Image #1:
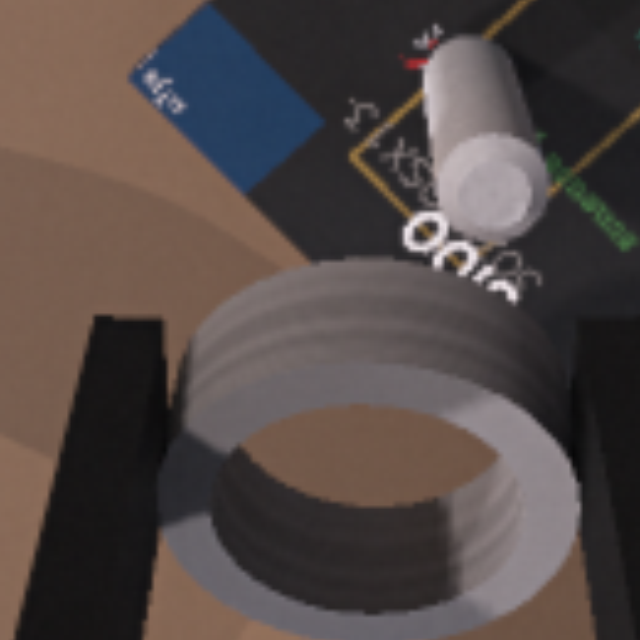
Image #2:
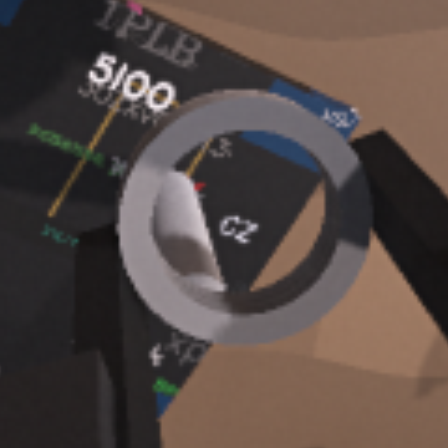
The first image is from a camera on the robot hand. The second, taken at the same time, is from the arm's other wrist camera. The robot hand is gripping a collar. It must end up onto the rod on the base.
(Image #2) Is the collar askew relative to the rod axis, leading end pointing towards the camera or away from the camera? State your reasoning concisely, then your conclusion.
If it were straight, the collar would be seen about 29° from end-on
It's seen about 12° from end-on
Its tail end leans 29 - 12 = 17° towards the camera, so its leading end points away from the camera
Final answer: Away
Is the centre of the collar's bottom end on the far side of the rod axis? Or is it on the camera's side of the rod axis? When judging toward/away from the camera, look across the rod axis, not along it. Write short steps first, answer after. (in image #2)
Image #2: leading end at (236, 206), rod at (196, 308)
Image #1: leading end at (372, 407), rod at (494, 195)
Let g be the gap along the axis, d the offset away from image #2's camera, and s the offset to the right in image #2
s ≈ 7.5 mm
In image #2 it looks -9.4 mm out along the axis: 0.55 g + 0.84 d - 0.04 s = -9.4
In image #1 it looks 11.9 mm out along the axis: 0.33 g - 0.92 d - 0.23 s = 11.9
Solving: g = 3.9 mm, d = -13.4 mm
Final answer: Camera's side
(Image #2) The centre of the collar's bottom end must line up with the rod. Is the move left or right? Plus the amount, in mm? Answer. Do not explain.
7.5 mm left
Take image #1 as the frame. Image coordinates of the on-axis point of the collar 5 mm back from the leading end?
(369, 462)
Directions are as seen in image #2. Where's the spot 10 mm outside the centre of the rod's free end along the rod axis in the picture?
(208, 356)
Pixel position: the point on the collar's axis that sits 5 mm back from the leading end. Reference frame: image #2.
(242, 215)
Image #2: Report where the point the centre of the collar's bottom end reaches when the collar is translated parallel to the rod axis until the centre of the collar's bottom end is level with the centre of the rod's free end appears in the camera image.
(230, 190)
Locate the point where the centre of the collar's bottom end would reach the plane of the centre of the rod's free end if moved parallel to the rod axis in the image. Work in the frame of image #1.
(372, 382)
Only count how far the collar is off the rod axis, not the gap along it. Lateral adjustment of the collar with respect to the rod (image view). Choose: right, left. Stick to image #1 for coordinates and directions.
Right
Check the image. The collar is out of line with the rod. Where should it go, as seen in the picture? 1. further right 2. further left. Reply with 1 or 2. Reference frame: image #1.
1
